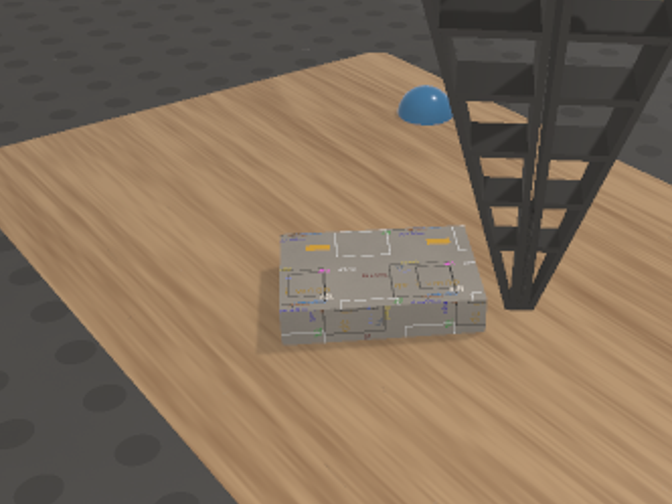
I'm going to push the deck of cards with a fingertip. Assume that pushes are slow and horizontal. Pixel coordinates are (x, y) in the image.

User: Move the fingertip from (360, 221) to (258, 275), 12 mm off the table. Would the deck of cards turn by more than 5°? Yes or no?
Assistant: Yes
